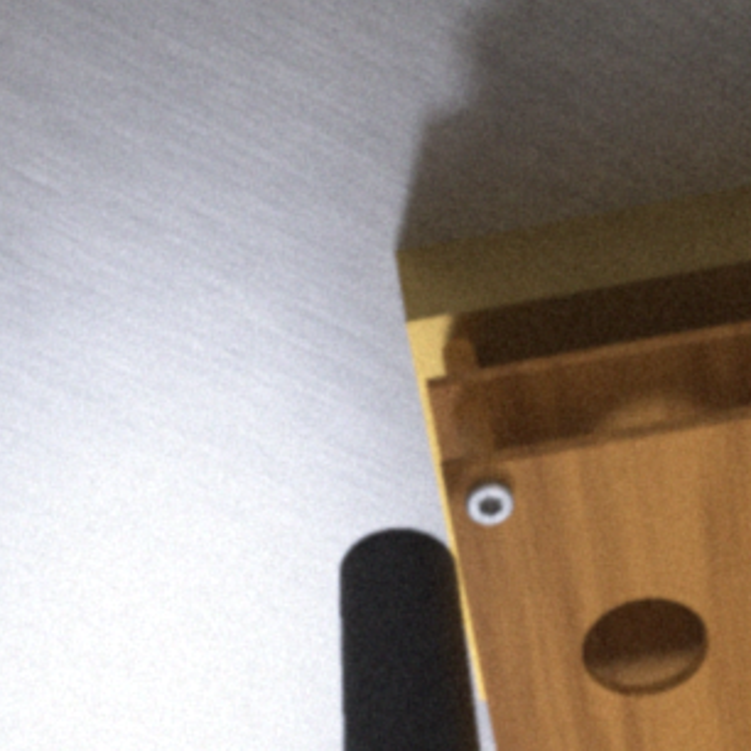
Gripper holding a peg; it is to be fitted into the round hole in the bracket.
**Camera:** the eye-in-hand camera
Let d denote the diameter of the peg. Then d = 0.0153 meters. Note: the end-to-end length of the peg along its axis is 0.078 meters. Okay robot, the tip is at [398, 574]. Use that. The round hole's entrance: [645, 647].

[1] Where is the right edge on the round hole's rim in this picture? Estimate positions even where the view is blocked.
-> [709, 635]
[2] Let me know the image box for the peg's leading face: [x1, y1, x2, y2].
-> [338, 527, 458, 619]
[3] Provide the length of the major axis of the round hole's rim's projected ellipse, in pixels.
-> 129
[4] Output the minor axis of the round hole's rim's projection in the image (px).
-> 96
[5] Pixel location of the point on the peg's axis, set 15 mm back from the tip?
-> [404, 661]
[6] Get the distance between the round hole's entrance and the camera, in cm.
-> 22.6 cm
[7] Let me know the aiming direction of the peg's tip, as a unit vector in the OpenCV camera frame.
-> [0.01, -0.45, 0.89]
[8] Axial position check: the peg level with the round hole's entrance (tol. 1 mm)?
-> No
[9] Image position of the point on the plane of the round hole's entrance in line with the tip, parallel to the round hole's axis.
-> [393, 530]
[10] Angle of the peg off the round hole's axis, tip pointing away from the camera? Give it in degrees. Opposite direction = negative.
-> -1
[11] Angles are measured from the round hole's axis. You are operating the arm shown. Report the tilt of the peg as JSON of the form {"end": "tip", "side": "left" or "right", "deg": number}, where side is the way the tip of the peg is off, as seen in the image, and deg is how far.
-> {"end": "tip", "side": "right", "deg": 2}
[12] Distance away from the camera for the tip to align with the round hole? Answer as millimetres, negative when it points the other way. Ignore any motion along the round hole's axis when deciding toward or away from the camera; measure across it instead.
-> 29
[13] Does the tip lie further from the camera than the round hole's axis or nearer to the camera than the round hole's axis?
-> Nearer
